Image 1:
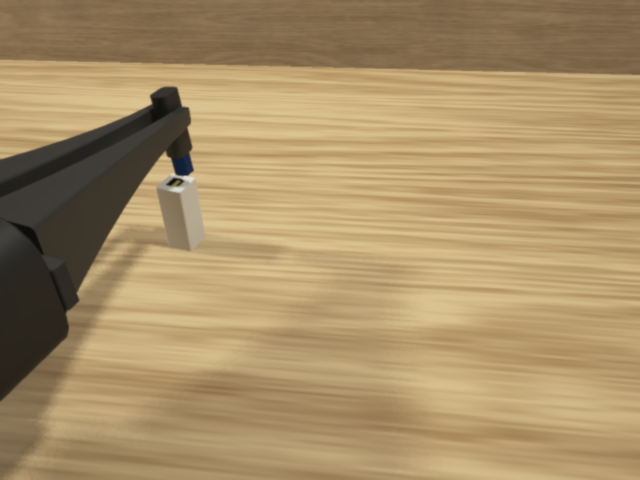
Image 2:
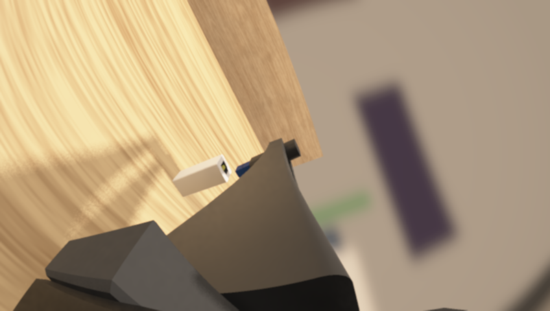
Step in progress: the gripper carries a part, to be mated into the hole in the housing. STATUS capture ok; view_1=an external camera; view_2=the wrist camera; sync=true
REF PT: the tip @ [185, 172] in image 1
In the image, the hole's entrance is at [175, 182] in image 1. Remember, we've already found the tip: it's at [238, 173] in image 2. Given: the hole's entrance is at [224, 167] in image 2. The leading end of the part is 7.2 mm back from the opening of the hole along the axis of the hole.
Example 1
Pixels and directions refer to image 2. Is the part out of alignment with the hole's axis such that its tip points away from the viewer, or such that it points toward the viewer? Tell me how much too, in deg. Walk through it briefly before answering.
If it were straight, the part would be seen about 70° from end-on
It's seen about 67° from end-on
Its rear end leans 70 - 67 = 3° toward the viewer, so its tip points away from the viewer
=> 3° away
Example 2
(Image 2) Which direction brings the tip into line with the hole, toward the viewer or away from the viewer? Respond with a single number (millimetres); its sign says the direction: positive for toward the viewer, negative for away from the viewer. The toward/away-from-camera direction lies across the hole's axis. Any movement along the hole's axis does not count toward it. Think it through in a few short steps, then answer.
Image 2: tip at [238, 173], hole at [224, 167]
Image 1: tip at [185, 172], hole at [175, 182]
Let g be the gap along the axis, d the offset away from image 2's camera, and s the offset downward in image 2
s ≈ 6.8 mm
In image 2 it looks 7.7 mm out along the axis: 0.92 g + 0.39 d - 0.01 s = 7.7
In image 1 it looks 6.0 mm across the axis (right is positive): 0.86 d + 0.51 s = 6.0
Solving: g = 7.2 mm, d = 2.9 mm
=> 2.9
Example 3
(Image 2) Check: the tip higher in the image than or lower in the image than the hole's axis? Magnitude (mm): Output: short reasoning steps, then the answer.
Tip at [238, 173], hole at [224, 167]
Gap along the axis ≈ 7.2 mm
Pushed straight in, it lands at [229, 176]
Its miss has a component of 9.7 px toward the bottom of the picture
Scale that way ≈ 1.42 px/mm
Offset = 9.7 / 1.42 = 6.8 mm
=> 6.8 mm lower
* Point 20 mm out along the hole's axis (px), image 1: [169, 149]
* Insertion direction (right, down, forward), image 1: [0.02, 0.81, 0.59]
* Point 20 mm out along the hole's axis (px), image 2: [250, 158]
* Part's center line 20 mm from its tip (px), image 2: [263, 162]
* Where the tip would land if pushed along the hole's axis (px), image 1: [187, 184]
